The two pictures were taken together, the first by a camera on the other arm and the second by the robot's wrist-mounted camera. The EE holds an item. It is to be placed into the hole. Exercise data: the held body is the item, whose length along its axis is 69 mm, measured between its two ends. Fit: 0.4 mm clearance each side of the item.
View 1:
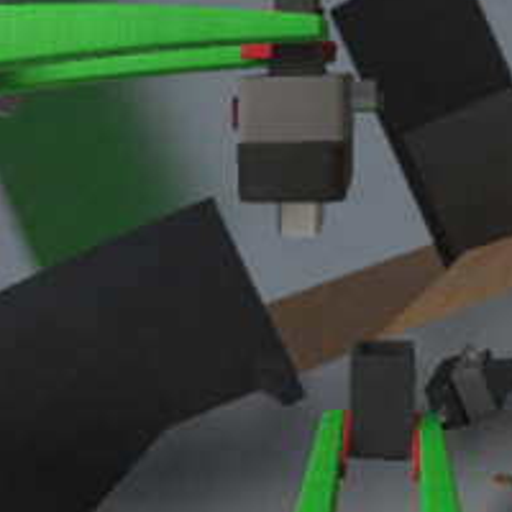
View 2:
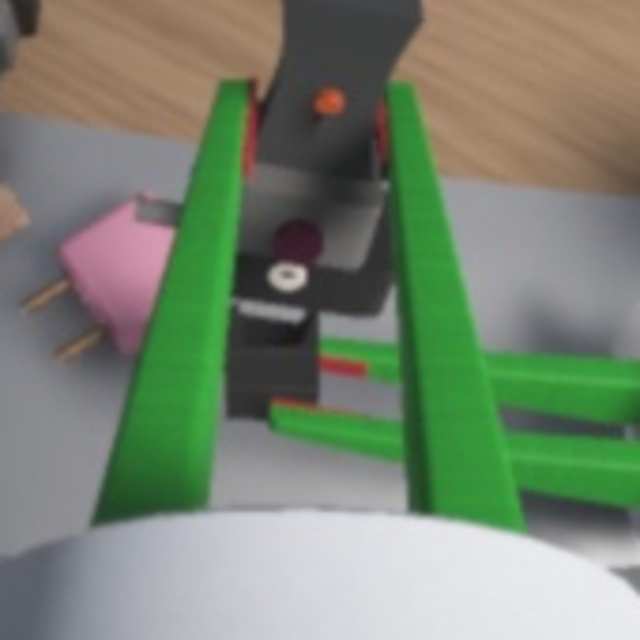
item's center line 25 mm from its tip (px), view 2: (297, 202)
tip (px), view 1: (301, 229)
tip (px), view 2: (271, 300)
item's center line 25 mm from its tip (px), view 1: (299, 125)
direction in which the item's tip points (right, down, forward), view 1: [-0.01, 0.94, 0.35]
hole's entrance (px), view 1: (383, 348)
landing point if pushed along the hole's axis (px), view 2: (272, 396)
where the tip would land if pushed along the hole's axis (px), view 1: (299, 346)
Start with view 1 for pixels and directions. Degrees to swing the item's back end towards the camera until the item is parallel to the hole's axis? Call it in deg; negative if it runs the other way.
-11
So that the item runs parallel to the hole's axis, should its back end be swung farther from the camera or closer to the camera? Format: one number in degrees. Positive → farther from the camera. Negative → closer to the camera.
11
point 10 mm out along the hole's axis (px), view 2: (272, 294)
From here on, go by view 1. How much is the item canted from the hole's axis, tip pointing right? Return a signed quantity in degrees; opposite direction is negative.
2
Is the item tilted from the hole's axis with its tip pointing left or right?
right
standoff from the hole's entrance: 28 mm
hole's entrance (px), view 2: (272, 326)
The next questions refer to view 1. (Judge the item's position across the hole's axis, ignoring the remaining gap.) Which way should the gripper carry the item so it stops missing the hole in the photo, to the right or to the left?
It should carry it to the right.
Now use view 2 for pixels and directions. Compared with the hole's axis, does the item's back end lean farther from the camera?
no
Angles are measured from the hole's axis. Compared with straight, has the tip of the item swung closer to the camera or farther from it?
farther
